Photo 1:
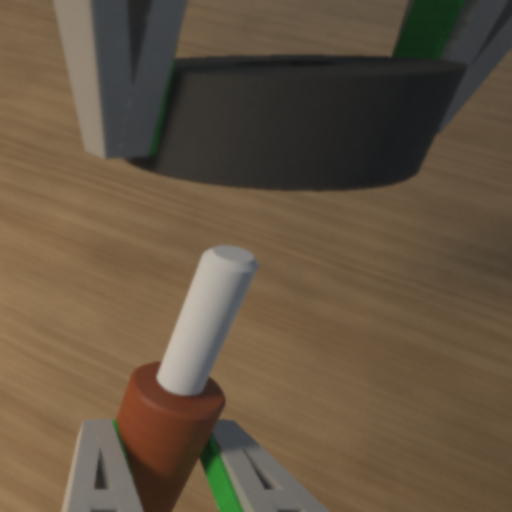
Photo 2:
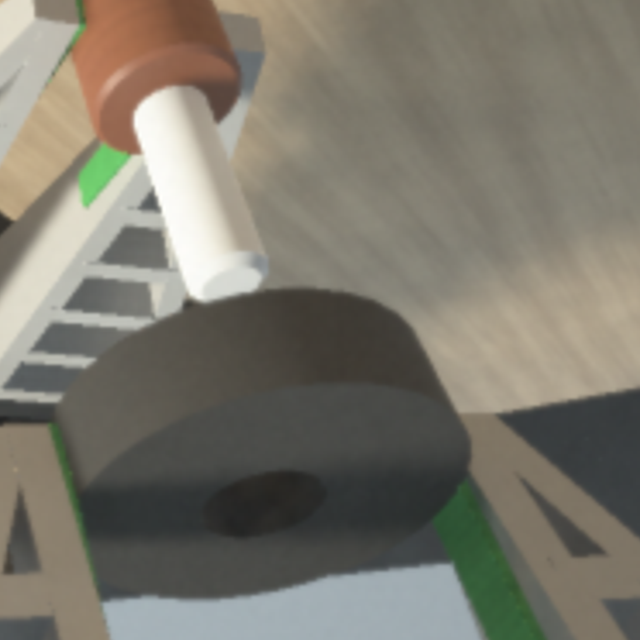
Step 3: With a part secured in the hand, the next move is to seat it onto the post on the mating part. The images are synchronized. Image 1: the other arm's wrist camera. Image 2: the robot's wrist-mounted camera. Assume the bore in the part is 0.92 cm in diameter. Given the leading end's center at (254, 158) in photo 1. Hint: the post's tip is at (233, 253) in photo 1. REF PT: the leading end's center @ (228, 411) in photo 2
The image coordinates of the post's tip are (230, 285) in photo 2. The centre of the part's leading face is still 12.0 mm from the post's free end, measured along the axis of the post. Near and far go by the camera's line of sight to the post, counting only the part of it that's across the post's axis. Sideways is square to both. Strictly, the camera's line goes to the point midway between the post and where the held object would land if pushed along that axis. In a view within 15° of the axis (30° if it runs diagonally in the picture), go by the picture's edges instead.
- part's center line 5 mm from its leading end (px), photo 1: (270, 108)
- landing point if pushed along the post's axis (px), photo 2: (190, 294)
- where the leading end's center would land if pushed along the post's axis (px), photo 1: (215, 258)
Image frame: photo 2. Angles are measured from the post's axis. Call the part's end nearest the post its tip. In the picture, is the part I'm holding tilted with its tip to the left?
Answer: Yes
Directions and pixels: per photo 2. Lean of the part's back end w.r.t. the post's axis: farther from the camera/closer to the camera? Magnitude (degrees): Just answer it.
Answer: closer, 6°
